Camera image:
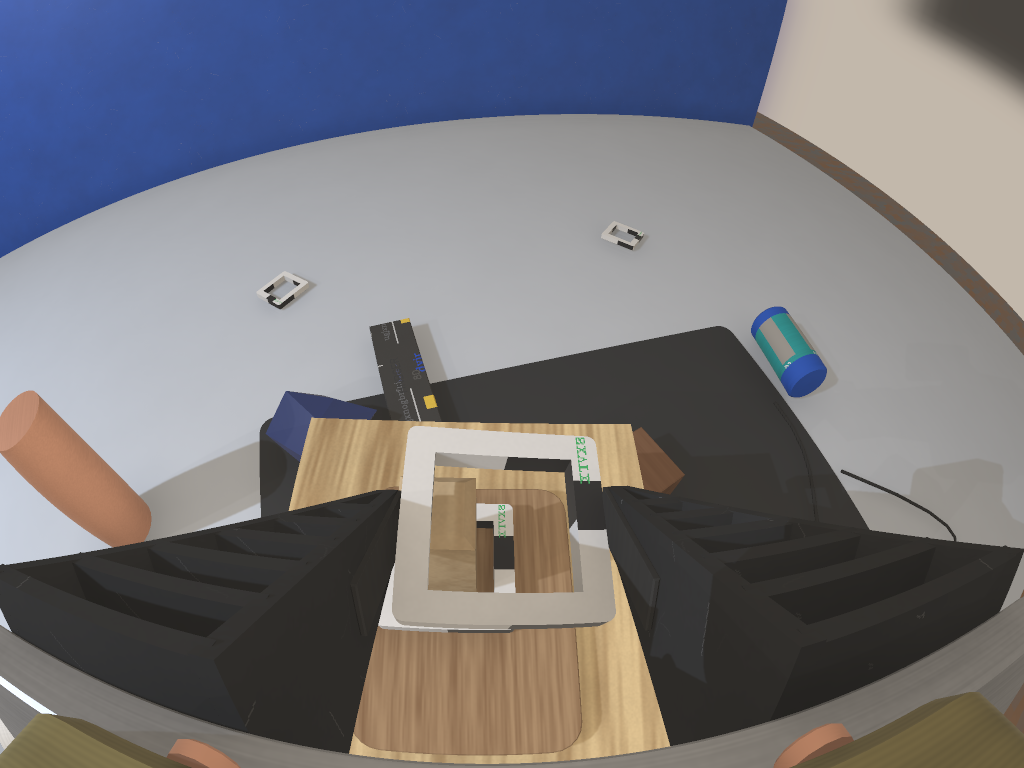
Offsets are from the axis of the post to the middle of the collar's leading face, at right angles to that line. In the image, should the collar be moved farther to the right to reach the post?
No

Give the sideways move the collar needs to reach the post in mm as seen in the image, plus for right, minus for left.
-11.1 mm

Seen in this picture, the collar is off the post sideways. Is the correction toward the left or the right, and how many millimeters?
Toward the left, 11.1 mm

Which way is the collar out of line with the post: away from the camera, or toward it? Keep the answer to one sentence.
It is out of line toward the camera.

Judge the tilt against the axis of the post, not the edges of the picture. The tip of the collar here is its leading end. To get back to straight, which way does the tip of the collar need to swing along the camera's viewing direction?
Toward the camera

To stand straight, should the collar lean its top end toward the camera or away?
away

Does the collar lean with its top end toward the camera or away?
toward

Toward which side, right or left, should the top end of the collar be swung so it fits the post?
left

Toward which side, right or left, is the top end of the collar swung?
right
